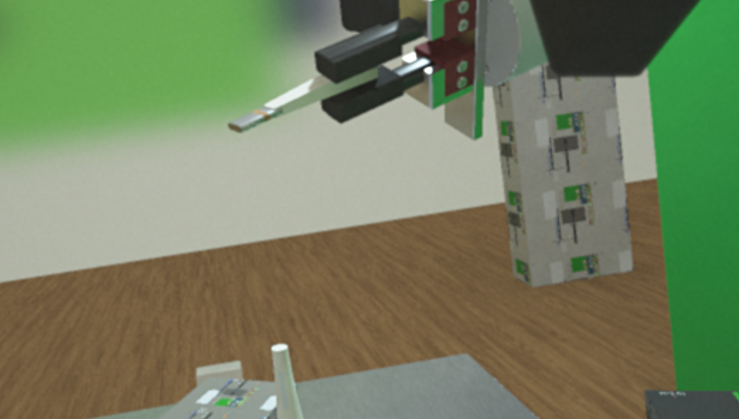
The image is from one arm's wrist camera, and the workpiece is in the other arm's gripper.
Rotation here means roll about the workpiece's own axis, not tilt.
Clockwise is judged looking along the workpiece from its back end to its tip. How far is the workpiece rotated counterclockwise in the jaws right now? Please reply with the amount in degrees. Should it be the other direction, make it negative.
-8
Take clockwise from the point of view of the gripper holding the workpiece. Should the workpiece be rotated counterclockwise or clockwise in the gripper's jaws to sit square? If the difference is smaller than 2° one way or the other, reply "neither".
Counterclockwise
